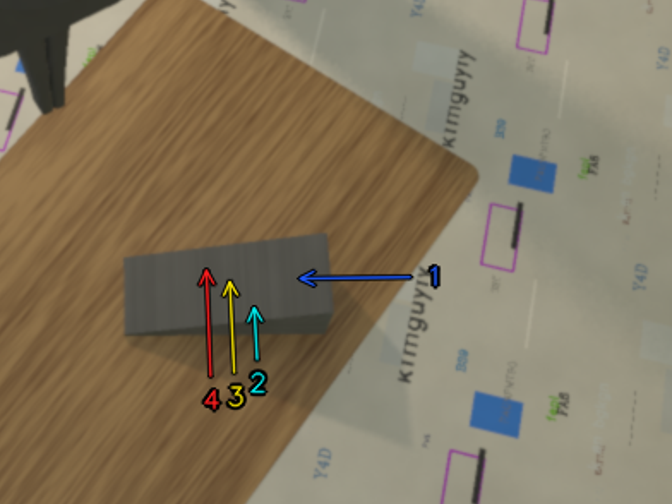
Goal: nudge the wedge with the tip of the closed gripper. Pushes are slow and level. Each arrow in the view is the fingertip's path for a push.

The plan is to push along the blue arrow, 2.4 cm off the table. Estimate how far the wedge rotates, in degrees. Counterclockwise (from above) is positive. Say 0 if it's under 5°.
0
